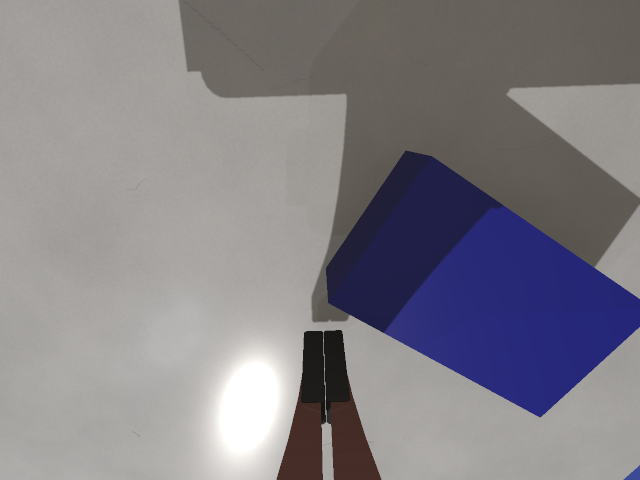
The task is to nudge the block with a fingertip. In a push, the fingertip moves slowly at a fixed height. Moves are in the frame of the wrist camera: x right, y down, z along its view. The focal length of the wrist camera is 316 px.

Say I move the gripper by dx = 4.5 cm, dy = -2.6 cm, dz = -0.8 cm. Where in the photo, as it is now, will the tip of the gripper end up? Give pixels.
(458, 273)

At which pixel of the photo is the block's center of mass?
(474, 287)

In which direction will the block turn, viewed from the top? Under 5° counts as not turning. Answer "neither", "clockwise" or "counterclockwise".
clockwise
